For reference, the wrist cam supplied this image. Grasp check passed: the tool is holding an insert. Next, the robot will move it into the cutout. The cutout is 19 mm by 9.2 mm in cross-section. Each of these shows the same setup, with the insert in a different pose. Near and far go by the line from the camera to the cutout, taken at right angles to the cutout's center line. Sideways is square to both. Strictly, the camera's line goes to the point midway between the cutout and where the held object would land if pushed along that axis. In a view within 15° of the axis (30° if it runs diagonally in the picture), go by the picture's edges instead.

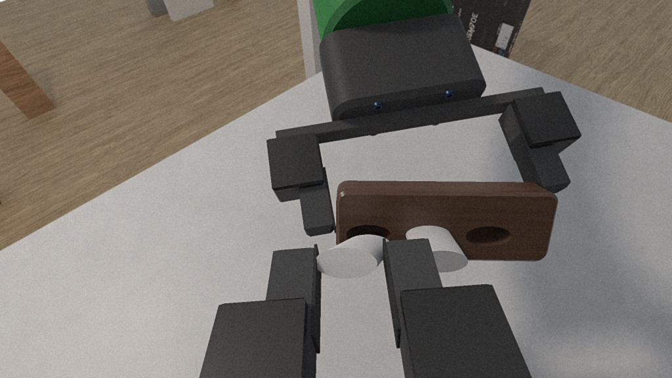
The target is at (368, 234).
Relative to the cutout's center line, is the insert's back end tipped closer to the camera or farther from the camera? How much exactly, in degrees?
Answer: 20 deg closer

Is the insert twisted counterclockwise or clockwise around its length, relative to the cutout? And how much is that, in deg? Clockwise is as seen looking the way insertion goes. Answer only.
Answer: 6 deg counterclockwise

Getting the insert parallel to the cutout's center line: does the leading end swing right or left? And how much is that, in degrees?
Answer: 12 deg left
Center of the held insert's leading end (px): (367, 246)
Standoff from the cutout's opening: 14 mm

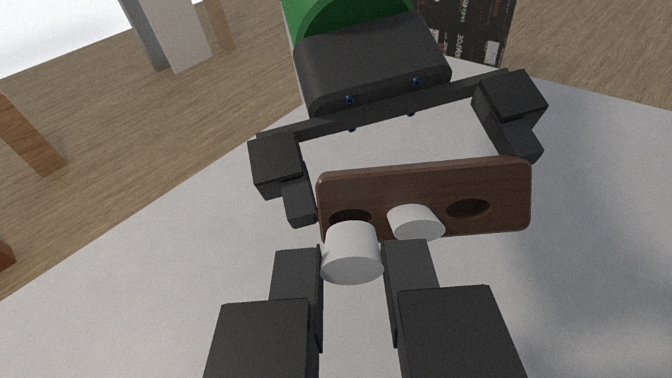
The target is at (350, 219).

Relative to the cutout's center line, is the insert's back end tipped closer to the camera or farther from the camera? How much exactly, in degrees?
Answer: 0 deg

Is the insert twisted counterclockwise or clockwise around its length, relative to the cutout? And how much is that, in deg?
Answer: 0 deg

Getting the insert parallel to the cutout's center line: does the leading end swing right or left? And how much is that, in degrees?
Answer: 0 deg
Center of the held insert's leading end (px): (350, 231)
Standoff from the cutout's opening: 16 mm

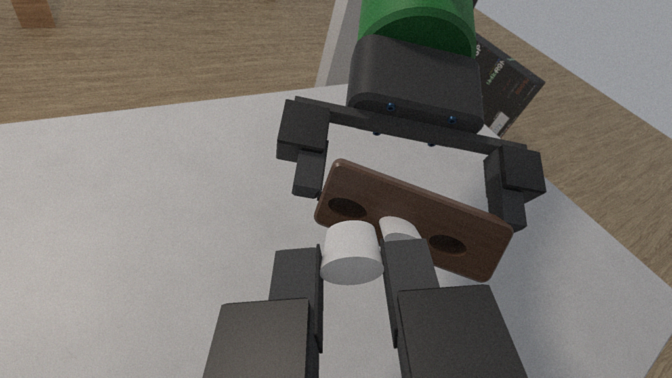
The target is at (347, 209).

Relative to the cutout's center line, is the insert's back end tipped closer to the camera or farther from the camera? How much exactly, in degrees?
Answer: 0 deg

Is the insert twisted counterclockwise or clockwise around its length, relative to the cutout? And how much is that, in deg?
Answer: 26 deg counterclockwise

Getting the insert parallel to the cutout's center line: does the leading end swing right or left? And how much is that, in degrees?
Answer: 0 deg
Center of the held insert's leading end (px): (350, 231)
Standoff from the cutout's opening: 26 mm

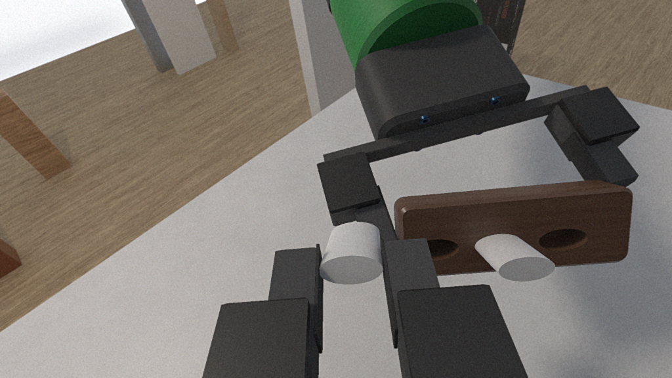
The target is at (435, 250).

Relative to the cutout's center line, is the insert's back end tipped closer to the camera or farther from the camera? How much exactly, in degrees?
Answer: 3 deg closer

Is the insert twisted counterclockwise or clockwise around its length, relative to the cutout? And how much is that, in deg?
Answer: 0 deg

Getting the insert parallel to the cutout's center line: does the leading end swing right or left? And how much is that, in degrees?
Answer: 3 deg left
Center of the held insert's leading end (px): (355, 233)
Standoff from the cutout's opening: 6 mm

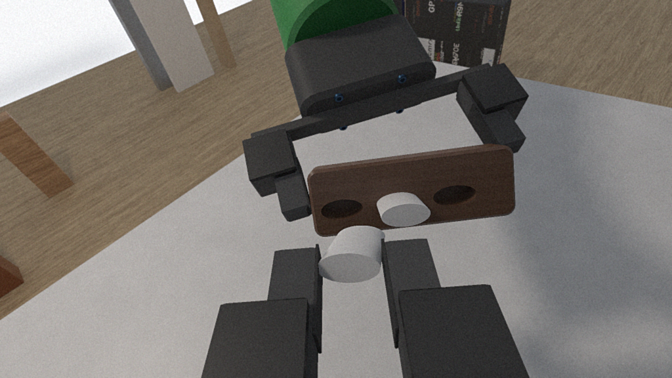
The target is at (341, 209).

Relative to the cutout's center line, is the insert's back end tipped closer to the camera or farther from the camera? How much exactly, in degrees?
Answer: 3 deg closer

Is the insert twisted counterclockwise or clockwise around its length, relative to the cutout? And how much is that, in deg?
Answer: 3 deg clockwise

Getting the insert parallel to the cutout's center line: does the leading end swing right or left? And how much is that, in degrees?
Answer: 8 deg left
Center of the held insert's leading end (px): (360, 236)

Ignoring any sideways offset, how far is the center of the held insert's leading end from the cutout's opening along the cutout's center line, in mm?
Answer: Unclear from nearly end-on: roughly 19 to 35 mm. A side view would help.

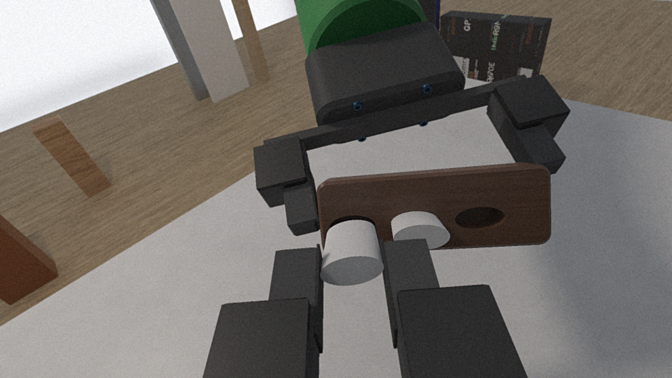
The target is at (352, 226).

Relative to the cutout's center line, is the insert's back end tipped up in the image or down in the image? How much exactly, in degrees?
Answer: 5 deg down

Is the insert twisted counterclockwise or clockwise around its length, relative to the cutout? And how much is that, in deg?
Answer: 5 deg counterclockwise

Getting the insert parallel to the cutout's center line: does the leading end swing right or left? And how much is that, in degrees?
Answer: 5 deg right
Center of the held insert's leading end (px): (350, 231)

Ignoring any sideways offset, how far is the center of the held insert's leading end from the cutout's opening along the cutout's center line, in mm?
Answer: Unclear from nearly end-on: roughly 5 to 20 mm. A side view would help.

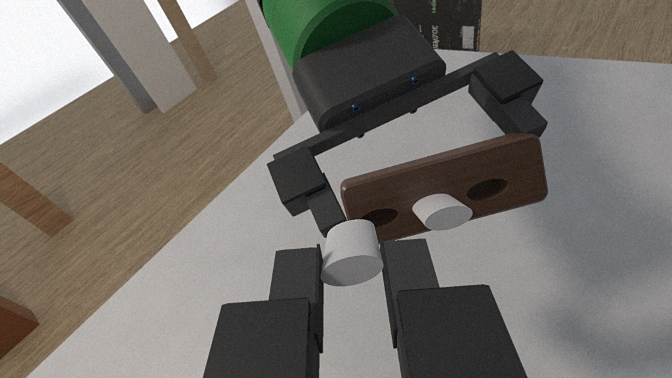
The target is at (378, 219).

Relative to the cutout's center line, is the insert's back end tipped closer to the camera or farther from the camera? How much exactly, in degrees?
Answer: 1 deg farther

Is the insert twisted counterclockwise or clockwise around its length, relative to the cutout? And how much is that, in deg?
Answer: 0 deg

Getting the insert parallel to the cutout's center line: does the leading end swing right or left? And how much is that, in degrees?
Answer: 2 deg left
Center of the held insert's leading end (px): (350, 231)
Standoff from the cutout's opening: 23 mm
